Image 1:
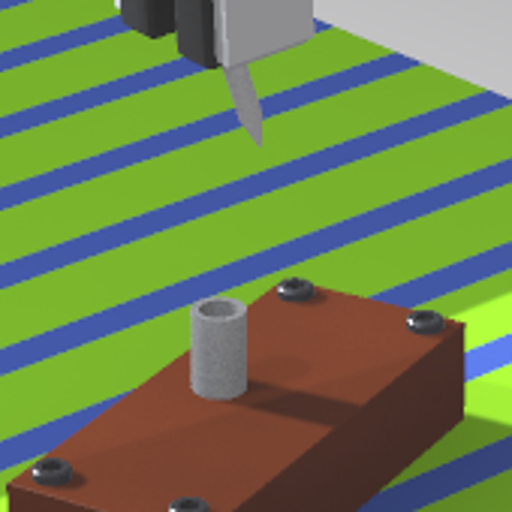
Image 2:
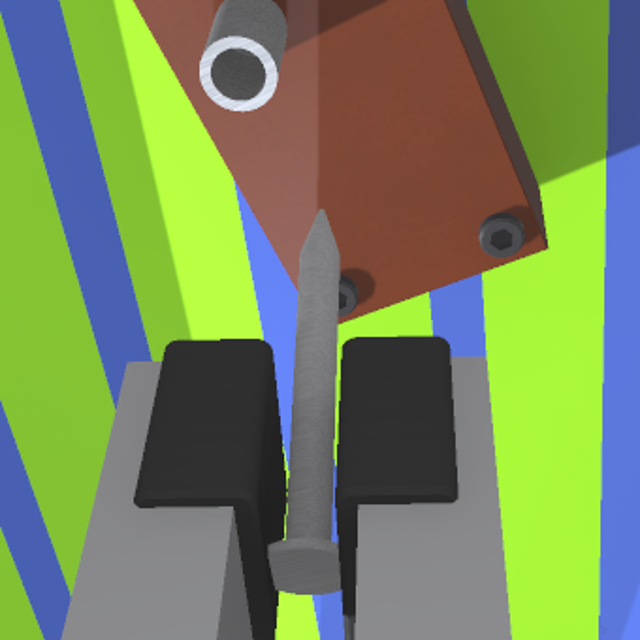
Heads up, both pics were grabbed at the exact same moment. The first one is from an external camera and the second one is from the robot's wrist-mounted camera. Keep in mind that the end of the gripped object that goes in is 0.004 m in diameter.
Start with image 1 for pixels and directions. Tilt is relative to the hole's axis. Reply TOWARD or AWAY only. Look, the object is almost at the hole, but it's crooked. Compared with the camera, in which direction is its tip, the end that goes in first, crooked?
AWAY

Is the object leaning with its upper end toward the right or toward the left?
Its upper end is leaning toward the left.

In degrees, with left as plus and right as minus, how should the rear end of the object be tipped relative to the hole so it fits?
-14°

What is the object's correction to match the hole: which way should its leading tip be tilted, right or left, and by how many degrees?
Left, 14 degrees

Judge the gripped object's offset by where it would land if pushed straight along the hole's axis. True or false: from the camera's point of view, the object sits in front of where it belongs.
True

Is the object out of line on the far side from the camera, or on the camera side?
On the camera side, 10.0 mm.

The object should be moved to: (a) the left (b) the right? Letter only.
a
